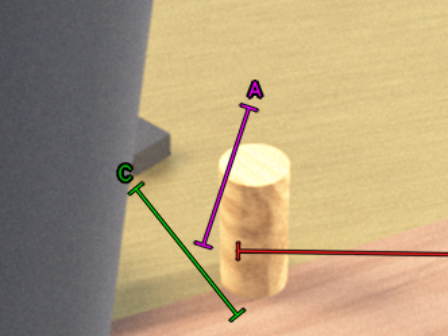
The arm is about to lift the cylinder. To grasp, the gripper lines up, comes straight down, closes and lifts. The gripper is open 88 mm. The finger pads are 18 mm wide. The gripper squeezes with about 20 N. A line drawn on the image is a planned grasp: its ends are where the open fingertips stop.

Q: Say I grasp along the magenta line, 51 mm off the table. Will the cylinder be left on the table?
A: No
